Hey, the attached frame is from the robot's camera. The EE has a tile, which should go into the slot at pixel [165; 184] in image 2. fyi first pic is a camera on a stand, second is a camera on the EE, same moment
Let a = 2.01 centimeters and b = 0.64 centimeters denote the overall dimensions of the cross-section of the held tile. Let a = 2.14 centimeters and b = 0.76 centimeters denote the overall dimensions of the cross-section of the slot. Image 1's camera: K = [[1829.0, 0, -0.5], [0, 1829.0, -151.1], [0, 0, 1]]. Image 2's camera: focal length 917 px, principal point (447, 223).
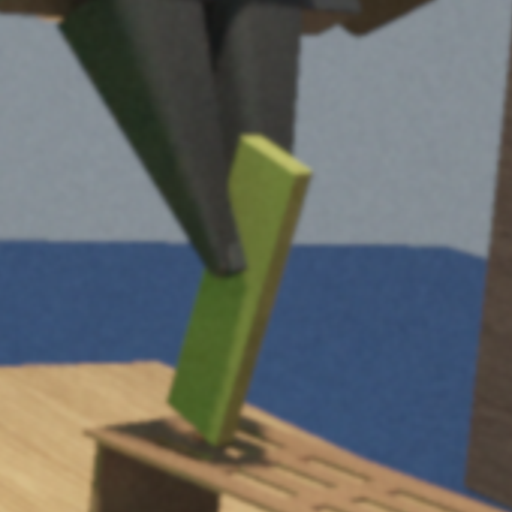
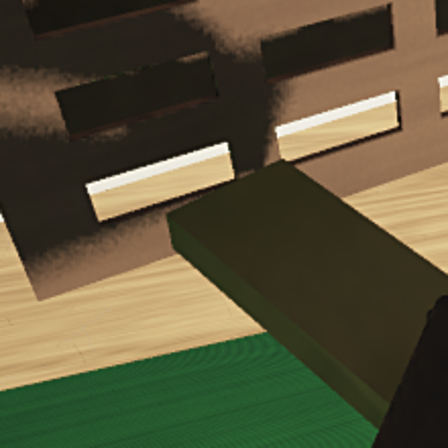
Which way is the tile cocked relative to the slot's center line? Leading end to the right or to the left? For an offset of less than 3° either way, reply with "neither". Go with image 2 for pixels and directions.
Left

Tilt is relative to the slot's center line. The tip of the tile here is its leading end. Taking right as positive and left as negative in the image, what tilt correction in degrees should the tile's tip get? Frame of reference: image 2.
15°

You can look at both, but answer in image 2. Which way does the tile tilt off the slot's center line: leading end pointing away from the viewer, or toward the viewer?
Toward

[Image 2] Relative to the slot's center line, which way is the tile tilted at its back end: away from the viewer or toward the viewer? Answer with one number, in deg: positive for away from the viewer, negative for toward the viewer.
8

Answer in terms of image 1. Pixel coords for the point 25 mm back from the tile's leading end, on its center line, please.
(223, 339)

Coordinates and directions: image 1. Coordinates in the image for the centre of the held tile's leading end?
(198, 423)

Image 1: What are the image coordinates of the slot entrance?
(177, 448)

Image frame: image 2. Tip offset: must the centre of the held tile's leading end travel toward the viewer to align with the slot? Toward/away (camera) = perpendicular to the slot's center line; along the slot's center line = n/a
Yes

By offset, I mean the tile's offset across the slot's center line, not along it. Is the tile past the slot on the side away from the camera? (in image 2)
Yes

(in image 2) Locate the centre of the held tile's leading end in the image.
(228, 201)

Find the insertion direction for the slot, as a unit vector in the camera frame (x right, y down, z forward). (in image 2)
[-0.48, -0.52, 0.71]

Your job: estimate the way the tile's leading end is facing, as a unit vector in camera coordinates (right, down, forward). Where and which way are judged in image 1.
[-0.23, 0.95, 0.23]

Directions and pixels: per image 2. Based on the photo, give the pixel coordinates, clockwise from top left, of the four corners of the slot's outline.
(86, 185), (228, 142), (238, 183), (101, 227)

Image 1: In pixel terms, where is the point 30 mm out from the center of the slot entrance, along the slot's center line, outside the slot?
(189, 334)

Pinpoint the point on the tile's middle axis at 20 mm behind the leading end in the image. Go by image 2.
(313, 268)

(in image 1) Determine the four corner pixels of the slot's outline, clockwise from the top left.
(138, 437), (157, 434), (216, 458), (197, 461)

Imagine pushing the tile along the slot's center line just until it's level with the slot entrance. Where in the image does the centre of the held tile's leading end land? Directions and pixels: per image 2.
(211, 173)

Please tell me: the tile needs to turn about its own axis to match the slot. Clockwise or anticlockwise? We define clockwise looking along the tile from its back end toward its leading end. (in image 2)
Anticlockwise

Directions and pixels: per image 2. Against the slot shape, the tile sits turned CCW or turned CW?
CW

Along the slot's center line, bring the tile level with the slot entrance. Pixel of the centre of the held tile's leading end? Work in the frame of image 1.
(194, 456)

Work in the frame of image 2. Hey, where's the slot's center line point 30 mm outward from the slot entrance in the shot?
(227, 298)
